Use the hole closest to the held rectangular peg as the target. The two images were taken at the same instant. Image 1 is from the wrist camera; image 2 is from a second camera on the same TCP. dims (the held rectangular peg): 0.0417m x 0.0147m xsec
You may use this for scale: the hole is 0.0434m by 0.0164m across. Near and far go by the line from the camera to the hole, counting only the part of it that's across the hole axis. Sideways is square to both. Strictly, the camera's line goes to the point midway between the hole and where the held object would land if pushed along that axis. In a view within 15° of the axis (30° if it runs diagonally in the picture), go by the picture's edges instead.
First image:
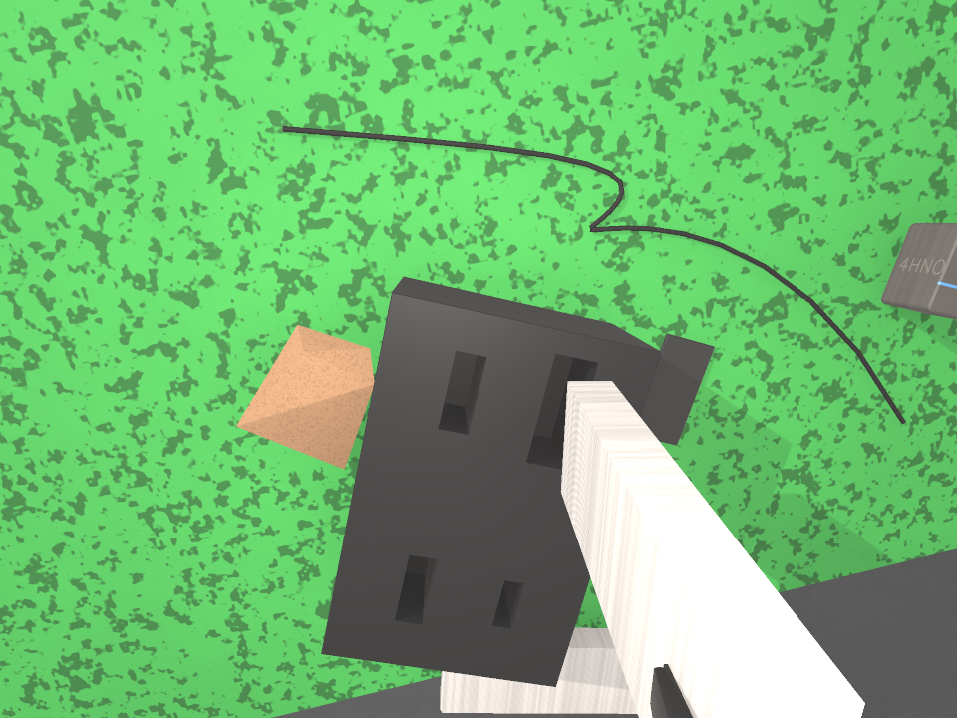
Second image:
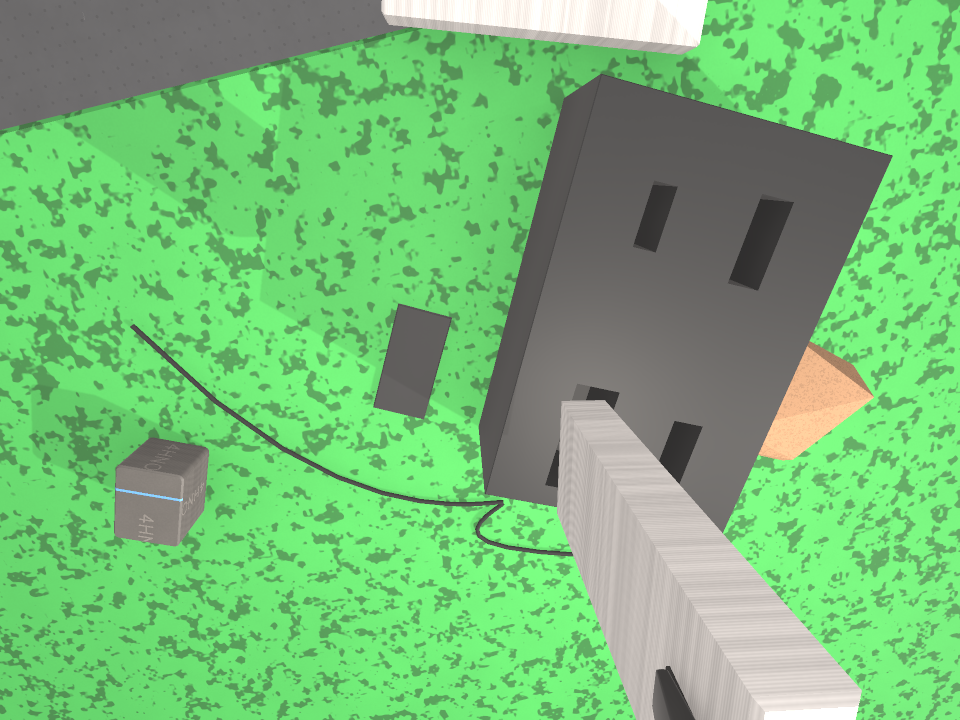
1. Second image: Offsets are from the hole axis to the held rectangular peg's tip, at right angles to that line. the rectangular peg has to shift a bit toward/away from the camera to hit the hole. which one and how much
away, 4.2 mm
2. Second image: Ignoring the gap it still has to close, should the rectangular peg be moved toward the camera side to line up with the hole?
No
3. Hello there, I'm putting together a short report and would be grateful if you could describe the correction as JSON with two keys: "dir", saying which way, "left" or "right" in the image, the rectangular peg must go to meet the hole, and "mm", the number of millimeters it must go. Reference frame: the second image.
{"dir": "right", "mm": 3.1}
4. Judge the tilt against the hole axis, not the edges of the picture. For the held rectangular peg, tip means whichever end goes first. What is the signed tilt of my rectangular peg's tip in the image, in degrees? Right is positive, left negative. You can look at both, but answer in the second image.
-3°
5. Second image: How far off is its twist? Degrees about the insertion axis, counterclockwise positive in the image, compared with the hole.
+13
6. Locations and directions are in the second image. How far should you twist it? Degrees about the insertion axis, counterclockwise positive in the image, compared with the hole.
-13
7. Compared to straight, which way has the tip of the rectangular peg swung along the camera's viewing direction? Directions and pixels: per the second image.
Away from the camera
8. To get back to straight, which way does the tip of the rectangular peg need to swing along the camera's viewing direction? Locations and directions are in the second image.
Toward the camera
